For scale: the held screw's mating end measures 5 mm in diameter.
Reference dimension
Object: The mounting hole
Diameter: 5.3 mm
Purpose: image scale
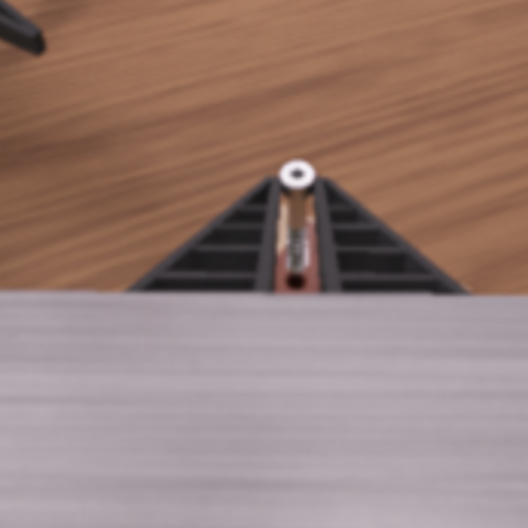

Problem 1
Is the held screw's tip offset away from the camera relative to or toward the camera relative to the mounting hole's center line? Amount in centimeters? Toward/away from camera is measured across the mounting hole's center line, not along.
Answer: toward, 0.09 cm

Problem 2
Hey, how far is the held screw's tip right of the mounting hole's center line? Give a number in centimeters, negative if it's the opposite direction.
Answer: +0.01

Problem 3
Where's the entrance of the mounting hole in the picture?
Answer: [296, 280]

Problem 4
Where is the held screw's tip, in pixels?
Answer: [296, 265]

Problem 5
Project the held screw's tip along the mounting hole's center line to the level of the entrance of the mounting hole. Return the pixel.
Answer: [296, 283]

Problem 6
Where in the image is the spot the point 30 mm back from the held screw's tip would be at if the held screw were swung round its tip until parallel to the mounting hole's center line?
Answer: [297, 188]

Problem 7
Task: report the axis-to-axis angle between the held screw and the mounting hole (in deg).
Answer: 0 degrees
